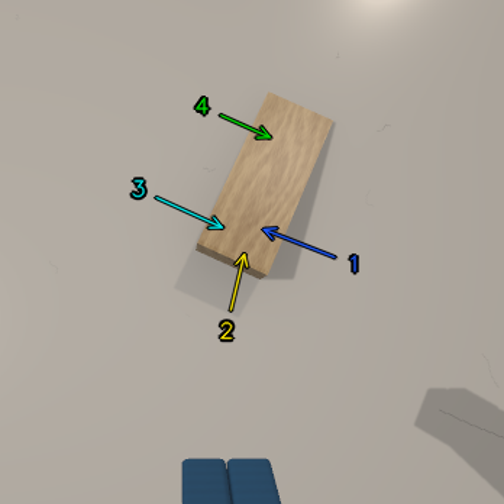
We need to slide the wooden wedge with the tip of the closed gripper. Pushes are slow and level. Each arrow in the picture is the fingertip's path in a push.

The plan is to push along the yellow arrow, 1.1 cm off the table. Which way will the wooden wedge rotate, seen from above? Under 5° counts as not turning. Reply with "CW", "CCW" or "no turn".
no turn
